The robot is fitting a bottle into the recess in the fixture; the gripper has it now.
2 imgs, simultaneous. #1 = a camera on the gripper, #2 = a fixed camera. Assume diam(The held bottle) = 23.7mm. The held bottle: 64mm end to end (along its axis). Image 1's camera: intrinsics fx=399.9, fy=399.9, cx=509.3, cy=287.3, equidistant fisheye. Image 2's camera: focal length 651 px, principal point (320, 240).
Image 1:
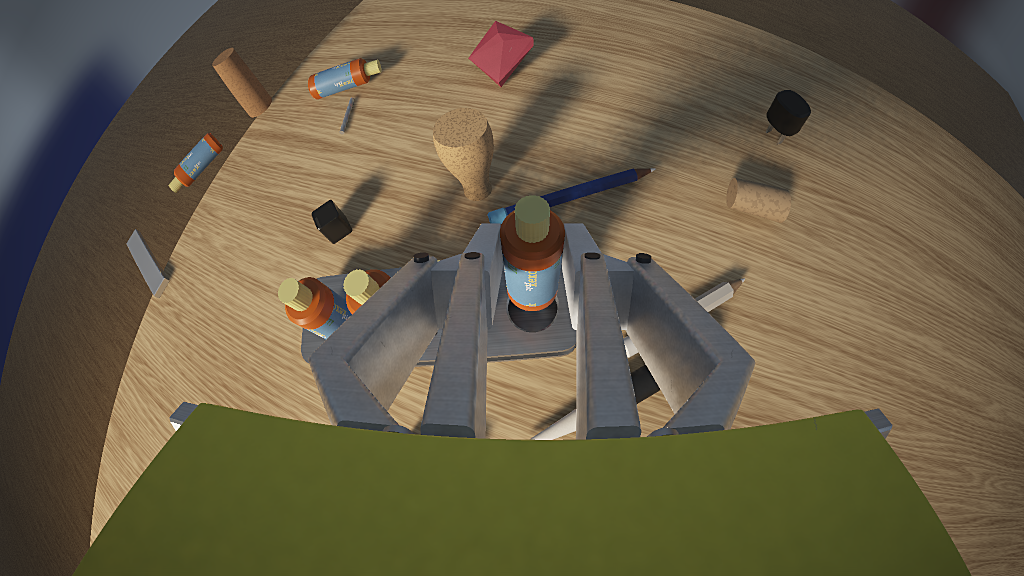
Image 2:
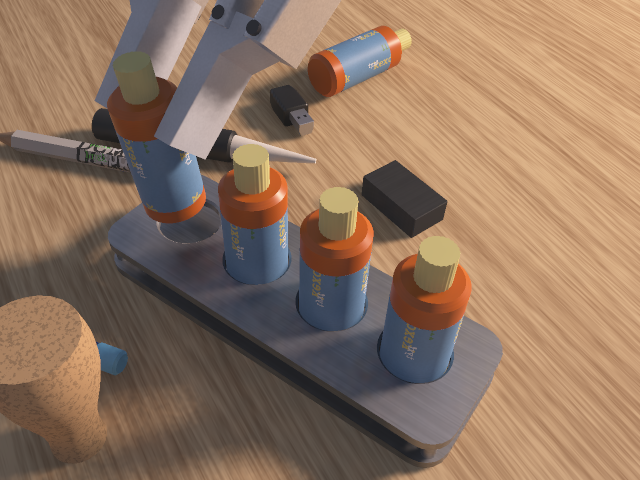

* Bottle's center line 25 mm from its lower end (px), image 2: (161, 155)
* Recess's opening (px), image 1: (532, 306)
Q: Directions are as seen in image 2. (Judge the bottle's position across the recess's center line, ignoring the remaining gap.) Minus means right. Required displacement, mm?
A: -4.2 mm
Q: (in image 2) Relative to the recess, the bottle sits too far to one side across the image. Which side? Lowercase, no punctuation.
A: left
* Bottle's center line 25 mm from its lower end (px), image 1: (532, 264)
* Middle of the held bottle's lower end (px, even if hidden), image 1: (532, 289)
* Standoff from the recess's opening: 11.6 mm
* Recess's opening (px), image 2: (189, 219)
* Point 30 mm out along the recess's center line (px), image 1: (529, 285)
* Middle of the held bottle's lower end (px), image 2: (176, 204)
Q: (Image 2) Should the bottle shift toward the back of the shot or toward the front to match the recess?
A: Toward the back
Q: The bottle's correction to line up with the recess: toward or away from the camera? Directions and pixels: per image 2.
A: Away
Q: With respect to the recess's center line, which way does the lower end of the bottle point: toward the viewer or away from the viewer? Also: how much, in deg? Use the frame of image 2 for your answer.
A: 0°
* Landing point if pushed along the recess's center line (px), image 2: (180, 225)
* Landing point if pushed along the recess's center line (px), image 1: (533, 297)
